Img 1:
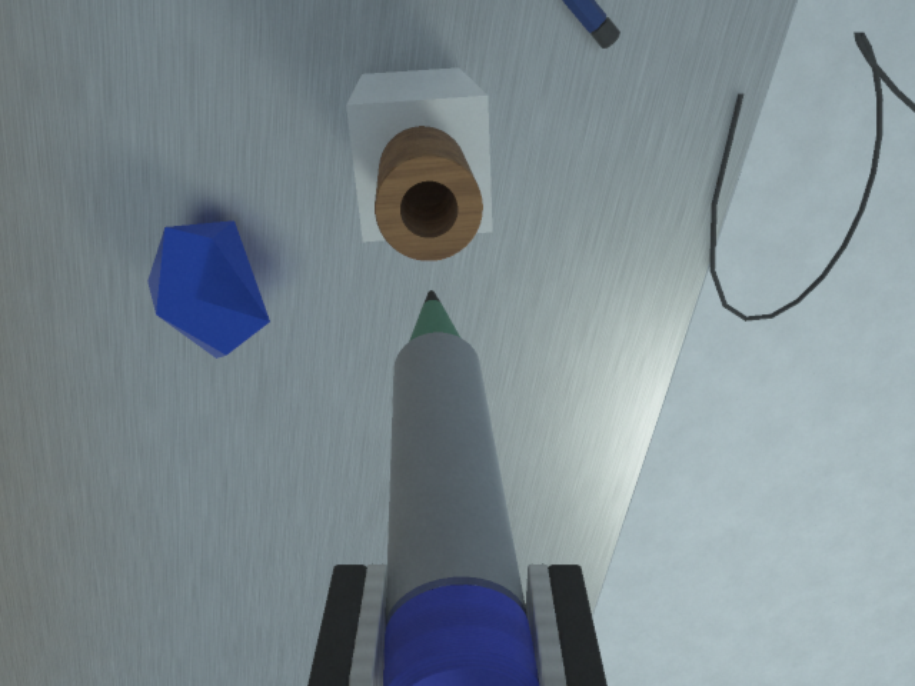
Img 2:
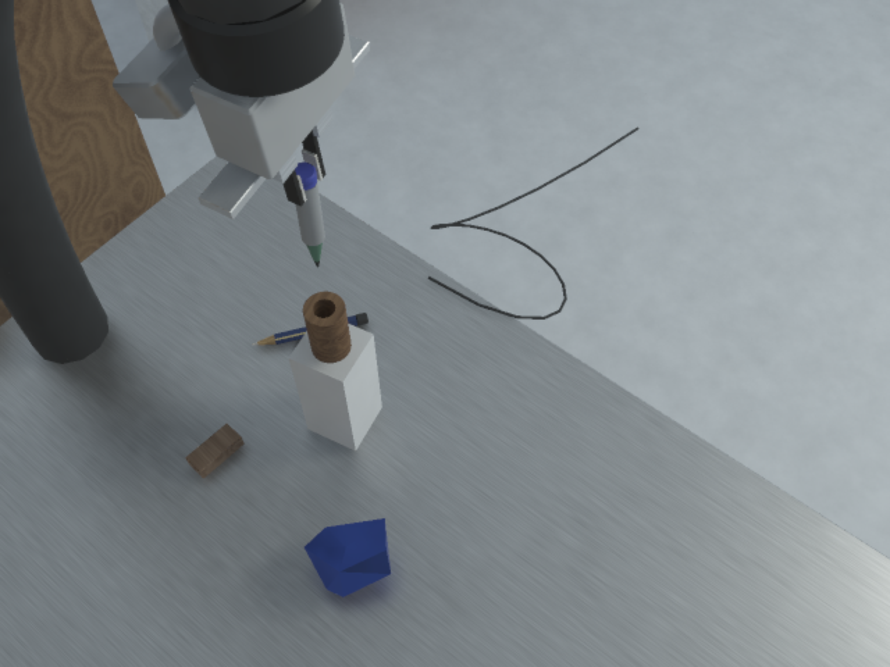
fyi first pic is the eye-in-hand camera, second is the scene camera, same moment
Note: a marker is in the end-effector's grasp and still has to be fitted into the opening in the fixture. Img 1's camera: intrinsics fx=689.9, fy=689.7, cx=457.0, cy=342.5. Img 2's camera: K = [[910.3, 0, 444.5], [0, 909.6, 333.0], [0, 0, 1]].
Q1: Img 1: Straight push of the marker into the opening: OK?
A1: No. Tilt the marker's tail end 2° to the near side, pivoting on its leading end. Move the marker 2.2 mm right and 3.1 mm to the near side. Then push it straight in.
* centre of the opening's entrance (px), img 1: (429, 210)
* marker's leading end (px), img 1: (431, 293)
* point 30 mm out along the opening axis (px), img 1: (434, 244)
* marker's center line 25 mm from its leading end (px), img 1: (435, 352)
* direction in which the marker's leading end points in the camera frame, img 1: [-0.06, -0.47, 0.88]
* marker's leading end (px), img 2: (317, 266)
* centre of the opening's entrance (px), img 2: (324, 308)
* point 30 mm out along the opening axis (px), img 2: (319, 282)
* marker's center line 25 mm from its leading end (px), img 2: (314, 242)
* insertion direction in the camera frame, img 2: [0.00, 0.54, 0.84]
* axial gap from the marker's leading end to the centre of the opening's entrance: 51.9 mm
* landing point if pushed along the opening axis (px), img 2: (326, 312)
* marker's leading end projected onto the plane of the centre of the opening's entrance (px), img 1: (422, 222)
